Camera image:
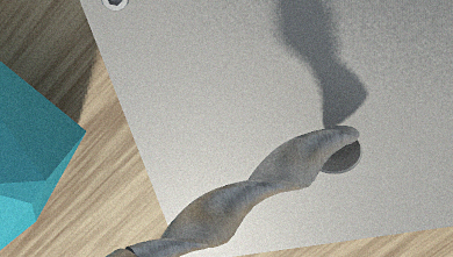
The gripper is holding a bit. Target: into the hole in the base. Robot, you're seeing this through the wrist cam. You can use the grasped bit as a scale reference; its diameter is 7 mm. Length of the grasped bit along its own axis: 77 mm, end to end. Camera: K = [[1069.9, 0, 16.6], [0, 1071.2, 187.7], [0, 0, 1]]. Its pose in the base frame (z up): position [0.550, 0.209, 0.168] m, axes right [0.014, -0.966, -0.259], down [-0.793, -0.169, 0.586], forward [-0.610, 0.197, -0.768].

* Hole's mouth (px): (333, 151)
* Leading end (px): (340, 135)
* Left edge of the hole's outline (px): (307, 150)
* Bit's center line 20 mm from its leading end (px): (250, 194)
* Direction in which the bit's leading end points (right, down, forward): [0.75, -0.42, 0.51]
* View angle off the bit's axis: 43.9°
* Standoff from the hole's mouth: 2.7 mm
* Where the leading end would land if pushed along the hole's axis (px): (340, 125)
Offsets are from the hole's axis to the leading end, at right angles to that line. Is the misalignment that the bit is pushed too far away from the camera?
No
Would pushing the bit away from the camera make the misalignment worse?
No
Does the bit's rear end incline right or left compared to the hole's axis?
Left
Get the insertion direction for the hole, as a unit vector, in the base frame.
[0.00, 0.00, -1.00]
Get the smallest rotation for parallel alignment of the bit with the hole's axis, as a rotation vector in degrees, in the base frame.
[34, 2, 0]
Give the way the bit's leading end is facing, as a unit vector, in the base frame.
[0.04, -0.56, -0.83]
